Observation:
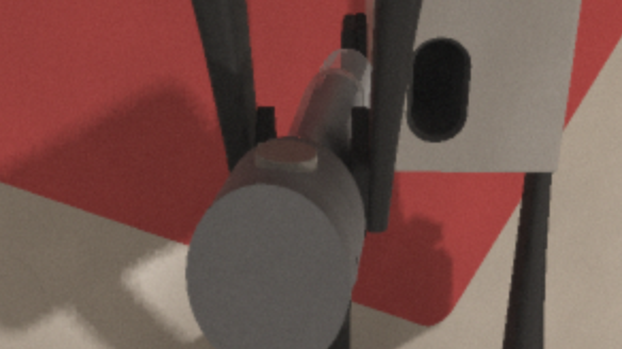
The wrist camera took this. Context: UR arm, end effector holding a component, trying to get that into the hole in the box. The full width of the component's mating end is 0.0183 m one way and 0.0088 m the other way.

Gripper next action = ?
Swing the component's tail end 6.7° to the right and 7.8° further from the camera, pivoting on its leading end. Twist it 3.4° anticlockwise, as seen from its tail end. Shift the component 16.3 mm to the right and 2.8 mm further from the camera. Then slide it straight in.
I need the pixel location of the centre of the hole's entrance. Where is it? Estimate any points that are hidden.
(438, 91)
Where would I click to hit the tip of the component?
(345, 98)
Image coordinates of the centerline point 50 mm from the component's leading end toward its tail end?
(292, 223)
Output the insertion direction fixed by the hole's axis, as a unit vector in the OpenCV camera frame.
[0.00, -0.48, 0.88]
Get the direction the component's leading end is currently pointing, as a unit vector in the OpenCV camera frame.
[0.13, -0.37, 0.92]
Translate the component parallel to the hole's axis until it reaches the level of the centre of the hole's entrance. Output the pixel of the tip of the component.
(345, 88)
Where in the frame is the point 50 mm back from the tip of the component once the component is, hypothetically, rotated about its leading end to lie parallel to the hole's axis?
(346, 266)
